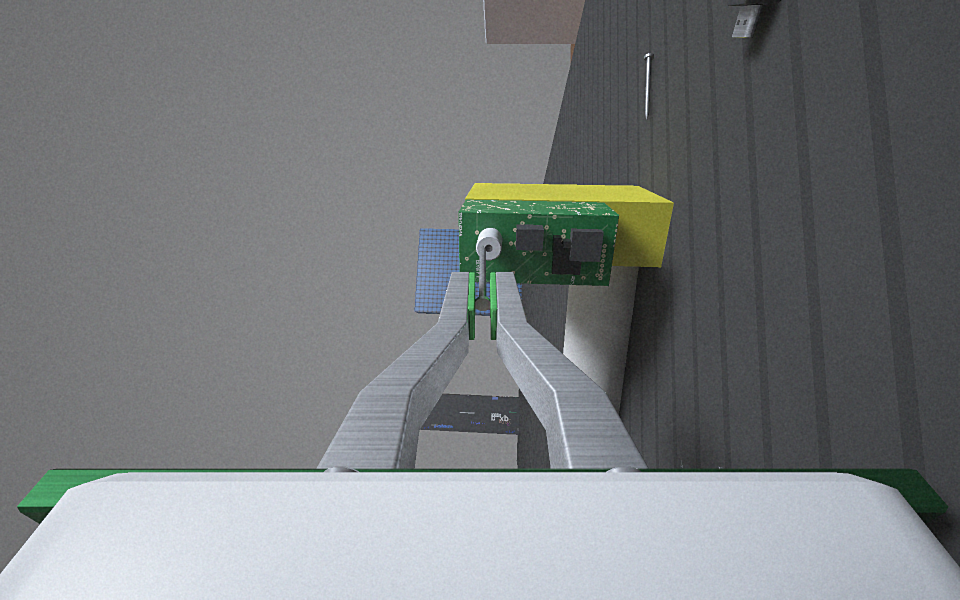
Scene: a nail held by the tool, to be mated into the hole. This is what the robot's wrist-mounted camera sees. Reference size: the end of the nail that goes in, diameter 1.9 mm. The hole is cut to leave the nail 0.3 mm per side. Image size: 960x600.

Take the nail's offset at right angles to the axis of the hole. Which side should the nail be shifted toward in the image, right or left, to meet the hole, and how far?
Right, 2.1 mm

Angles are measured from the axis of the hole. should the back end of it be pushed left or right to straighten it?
left

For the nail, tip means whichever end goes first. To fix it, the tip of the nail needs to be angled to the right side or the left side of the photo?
It needs to be angled to the right side.

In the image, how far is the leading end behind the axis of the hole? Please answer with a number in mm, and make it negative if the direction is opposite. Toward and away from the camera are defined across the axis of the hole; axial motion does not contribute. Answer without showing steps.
-2.1

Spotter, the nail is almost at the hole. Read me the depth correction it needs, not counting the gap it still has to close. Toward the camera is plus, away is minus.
-2.1 mm

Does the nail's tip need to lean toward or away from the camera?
It needs to lean away from the camera.

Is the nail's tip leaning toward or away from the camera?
It's leaning toward the camera.
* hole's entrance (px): (488, 248)
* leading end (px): (482, 245)
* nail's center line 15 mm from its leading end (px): (482, 273)
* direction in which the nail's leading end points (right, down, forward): [0.00, -0.64, 0.77]
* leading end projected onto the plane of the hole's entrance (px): (483, 240)
